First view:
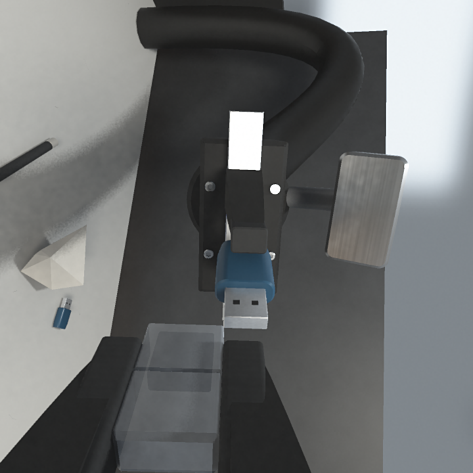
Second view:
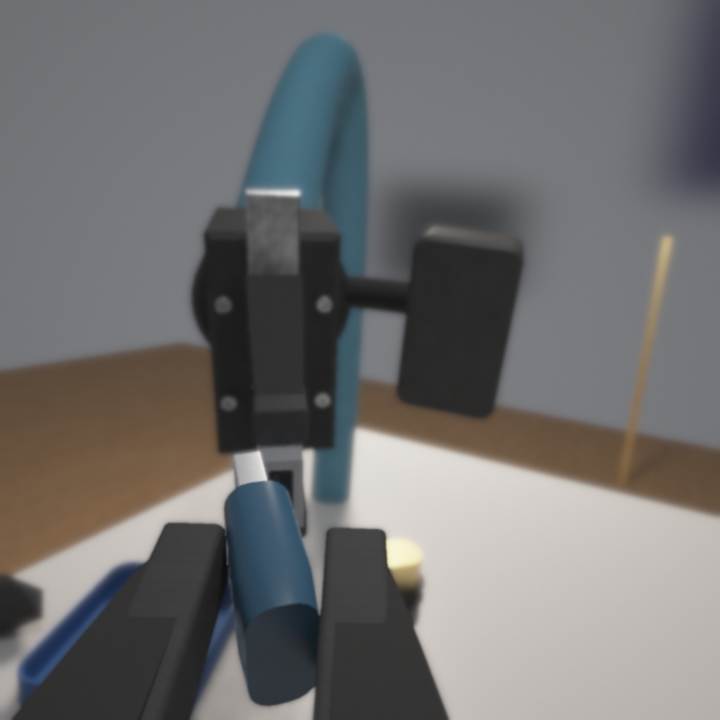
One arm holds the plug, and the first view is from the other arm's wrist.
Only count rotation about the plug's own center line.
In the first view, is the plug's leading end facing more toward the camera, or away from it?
toward
